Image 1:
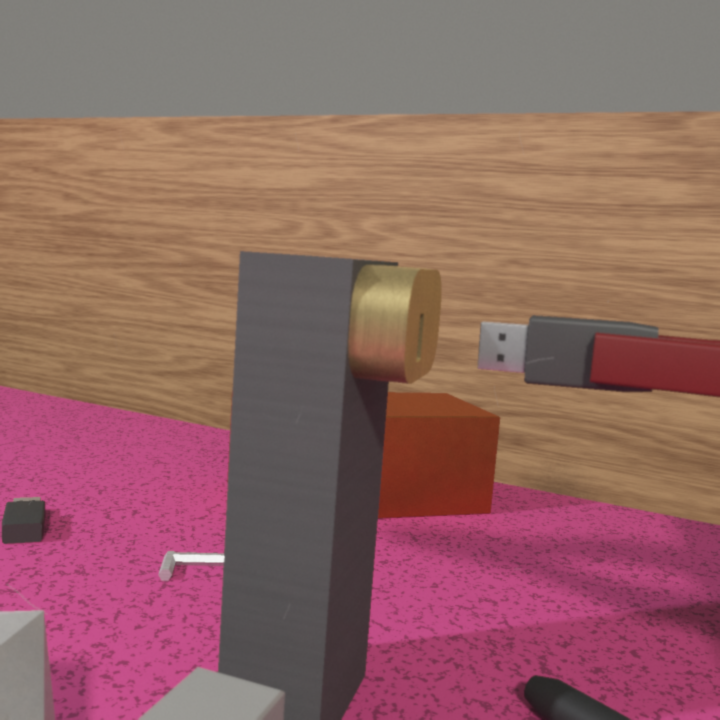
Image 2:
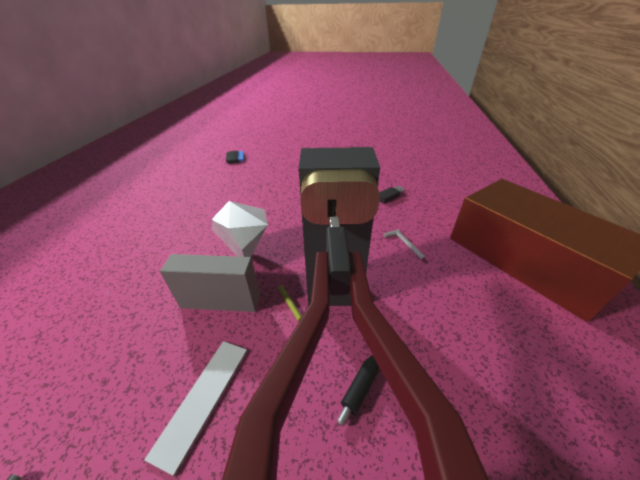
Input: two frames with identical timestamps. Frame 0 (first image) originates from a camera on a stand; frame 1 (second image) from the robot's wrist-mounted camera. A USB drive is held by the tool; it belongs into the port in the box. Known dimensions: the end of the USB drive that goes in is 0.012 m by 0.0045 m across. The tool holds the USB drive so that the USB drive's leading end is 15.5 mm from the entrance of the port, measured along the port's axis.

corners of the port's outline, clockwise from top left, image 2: (327, 199), (336, 199), (336, 217), (327, 217)
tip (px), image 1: (479, 345)
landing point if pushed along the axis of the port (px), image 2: (332, 209)
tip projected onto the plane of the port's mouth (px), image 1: (420, 339)
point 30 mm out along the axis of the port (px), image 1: (537, 349)
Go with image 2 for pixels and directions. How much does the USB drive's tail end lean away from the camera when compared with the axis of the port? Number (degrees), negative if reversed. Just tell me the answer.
-1
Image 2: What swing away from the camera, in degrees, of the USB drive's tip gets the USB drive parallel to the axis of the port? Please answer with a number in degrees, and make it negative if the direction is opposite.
-1
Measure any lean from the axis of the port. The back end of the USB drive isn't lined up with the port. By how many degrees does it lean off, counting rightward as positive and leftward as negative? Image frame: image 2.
+2°
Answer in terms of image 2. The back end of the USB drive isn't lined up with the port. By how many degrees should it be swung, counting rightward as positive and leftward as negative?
-2°
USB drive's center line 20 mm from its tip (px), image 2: (336, 249)
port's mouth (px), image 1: (420, 337)
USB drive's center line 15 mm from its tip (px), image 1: (539, 349)
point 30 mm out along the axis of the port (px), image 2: (333, 242)
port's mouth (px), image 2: (331, 208)
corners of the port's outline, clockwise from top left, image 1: (420, 313), (424, 312), (420, 360), (416, 362)
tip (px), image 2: (333, 225)
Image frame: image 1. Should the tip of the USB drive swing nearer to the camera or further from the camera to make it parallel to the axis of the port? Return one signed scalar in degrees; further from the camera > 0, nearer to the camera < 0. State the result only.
2
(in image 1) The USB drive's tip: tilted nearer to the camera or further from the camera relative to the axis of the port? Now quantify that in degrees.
2° nearer
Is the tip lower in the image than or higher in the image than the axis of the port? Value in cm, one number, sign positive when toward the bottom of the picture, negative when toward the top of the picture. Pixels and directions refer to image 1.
0.04
